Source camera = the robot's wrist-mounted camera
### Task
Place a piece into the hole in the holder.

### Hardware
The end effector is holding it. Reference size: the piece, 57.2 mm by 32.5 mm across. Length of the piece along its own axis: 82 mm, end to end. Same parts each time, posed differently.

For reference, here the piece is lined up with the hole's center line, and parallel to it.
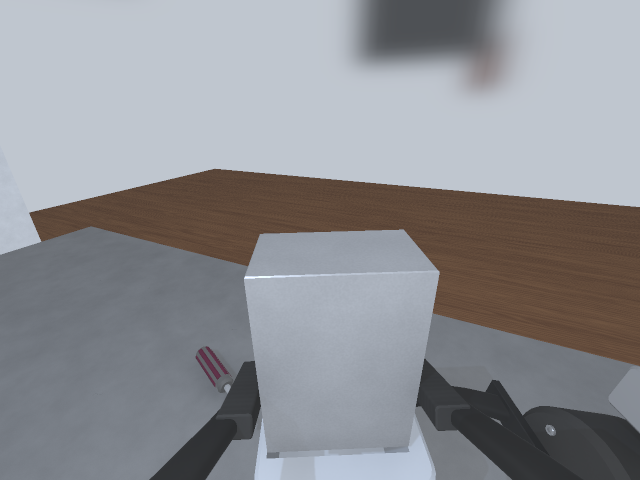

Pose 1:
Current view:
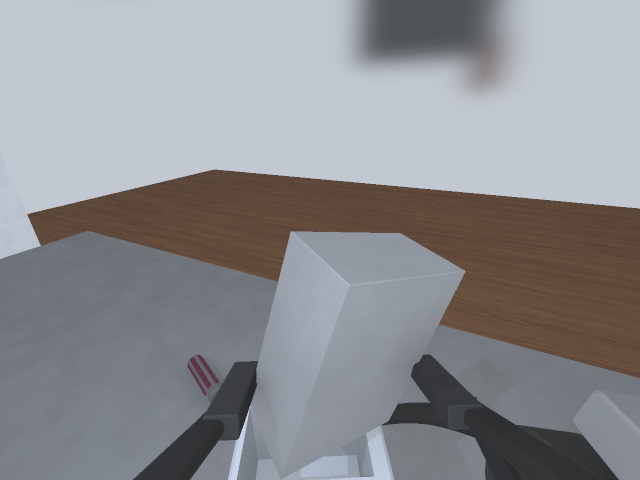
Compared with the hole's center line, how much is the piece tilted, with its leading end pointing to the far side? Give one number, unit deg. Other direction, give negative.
-1

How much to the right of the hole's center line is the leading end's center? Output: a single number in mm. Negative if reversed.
7.5

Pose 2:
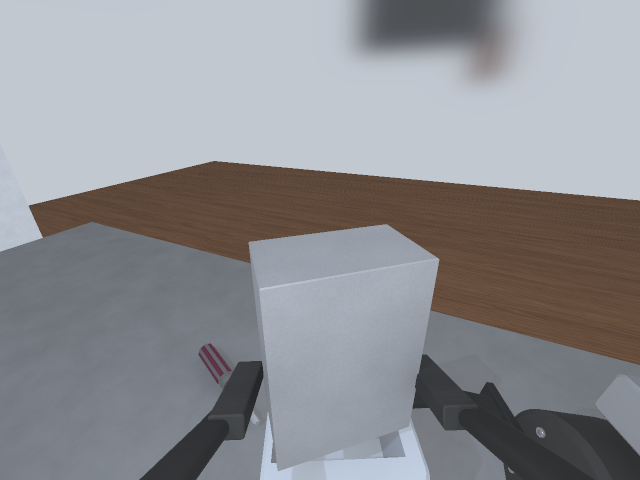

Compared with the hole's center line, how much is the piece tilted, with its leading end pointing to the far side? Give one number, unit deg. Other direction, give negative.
-2

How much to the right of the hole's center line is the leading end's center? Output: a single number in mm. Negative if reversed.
-0.7

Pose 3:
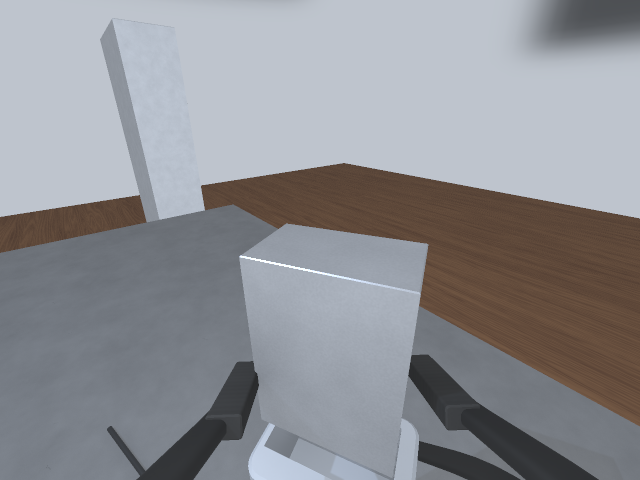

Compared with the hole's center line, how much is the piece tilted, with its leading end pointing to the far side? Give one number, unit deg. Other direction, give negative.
0

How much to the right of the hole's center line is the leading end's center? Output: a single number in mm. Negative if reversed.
-0.3

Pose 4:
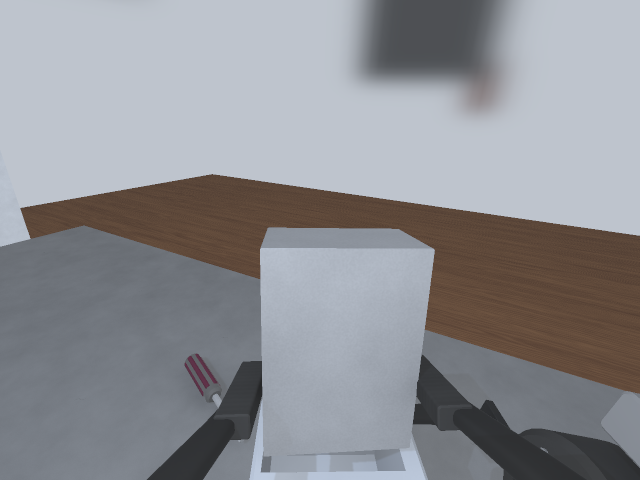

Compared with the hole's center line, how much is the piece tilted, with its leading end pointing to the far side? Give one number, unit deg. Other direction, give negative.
-8

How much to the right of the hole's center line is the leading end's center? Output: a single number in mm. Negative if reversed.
0.3

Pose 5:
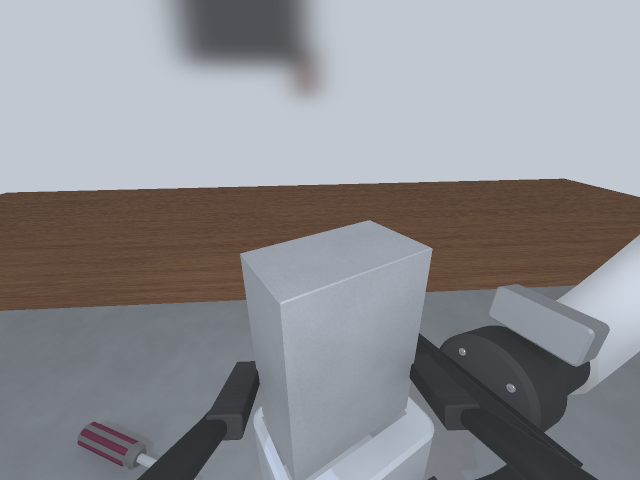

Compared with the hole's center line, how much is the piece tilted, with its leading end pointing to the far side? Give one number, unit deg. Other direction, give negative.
0

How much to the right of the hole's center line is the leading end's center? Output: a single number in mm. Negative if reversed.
0.0

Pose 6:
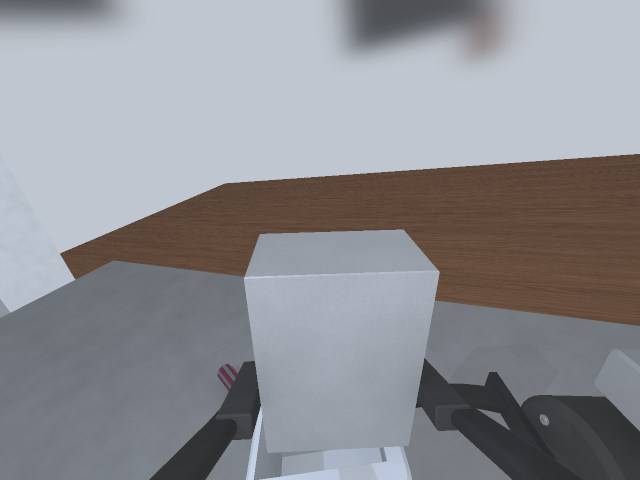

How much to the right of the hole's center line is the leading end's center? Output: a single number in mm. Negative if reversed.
9.7

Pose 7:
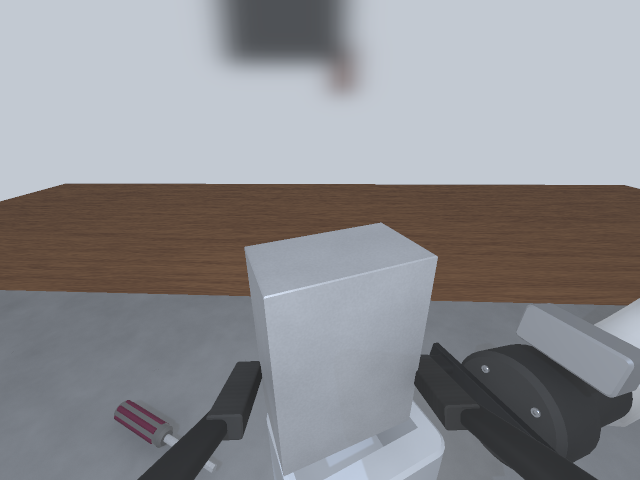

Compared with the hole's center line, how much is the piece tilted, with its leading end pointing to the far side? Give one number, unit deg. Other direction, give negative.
1

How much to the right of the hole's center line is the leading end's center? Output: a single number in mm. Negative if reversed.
-4.8
